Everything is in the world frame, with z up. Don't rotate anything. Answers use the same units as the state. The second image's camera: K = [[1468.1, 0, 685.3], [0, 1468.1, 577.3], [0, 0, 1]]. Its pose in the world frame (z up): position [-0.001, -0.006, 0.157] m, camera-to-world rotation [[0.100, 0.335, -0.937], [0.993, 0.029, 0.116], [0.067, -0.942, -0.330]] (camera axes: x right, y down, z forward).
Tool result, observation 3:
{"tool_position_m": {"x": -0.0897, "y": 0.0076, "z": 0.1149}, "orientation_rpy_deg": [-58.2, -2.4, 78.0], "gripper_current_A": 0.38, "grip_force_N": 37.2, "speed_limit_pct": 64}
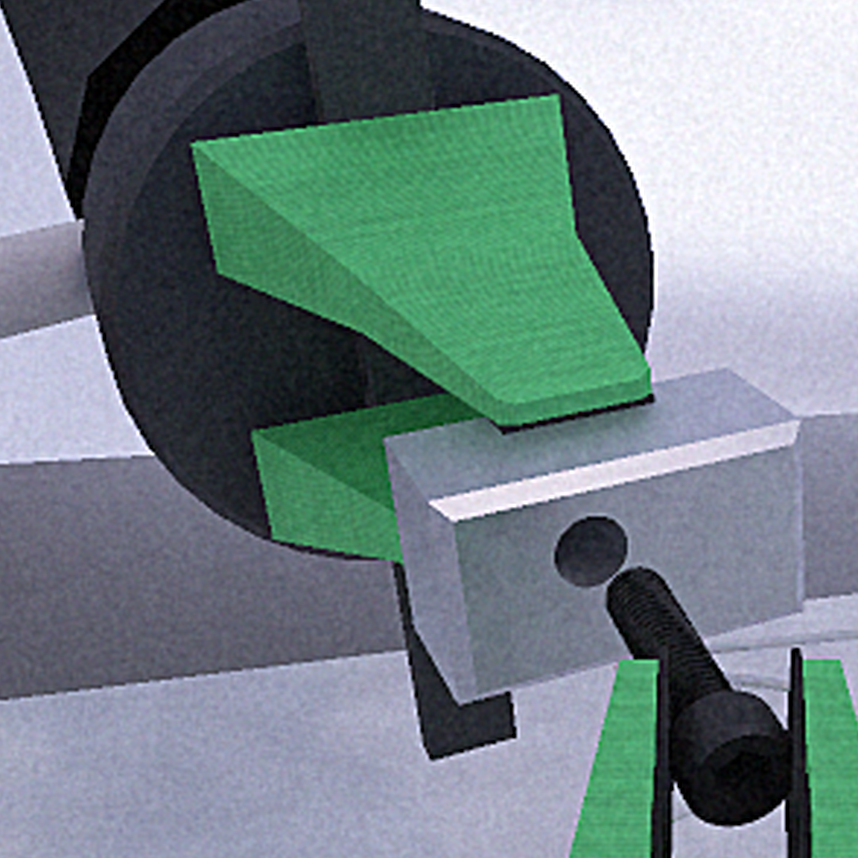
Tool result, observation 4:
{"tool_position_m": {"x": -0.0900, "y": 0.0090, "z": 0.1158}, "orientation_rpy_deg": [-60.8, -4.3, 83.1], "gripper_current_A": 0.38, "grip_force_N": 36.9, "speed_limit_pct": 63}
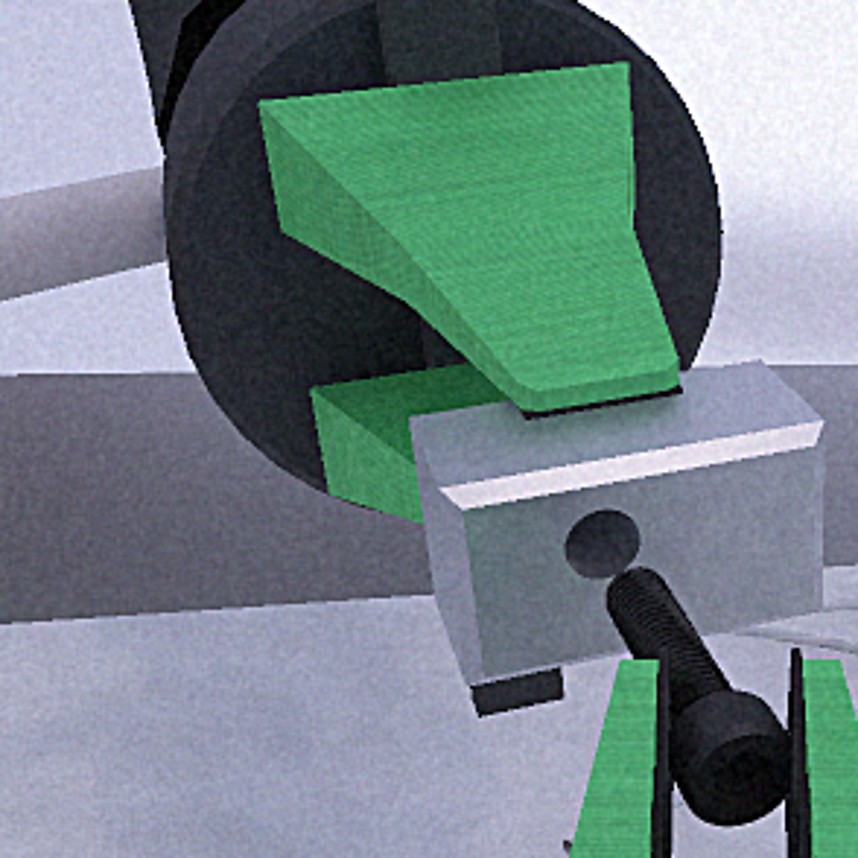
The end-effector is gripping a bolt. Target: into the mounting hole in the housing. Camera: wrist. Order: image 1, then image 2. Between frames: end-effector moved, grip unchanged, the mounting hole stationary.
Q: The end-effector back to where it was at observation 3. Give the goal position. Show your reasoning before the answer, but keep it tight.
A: Now at {"x": -0.0900, "y": 0.0090, "z": 0.1158}
Move by {"x": 0.0003, "y": -0.0014, "z": -0.0009}
x: -0.0900 + 0.0003 = -0.0897
y: 0.0090 - 0.0014 = 0.0076
z: 0.1158 - 0.0009 = 0.1149
Answer: {"x": -0.0897, "y": 0.0076, "z": 0.1149}
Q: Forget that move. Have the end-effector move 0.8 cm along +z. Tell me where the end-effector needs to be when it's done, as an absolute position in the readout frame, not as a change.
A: {"x": -0.0900, "y": 0.0090, "z": 0.1238}
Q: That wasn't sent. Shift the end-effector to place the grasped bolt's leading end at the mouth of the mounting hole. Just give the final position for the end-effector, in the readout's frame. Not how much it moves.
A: {"x": -0.1007, "y": 0.0070, "z": 0.1162}
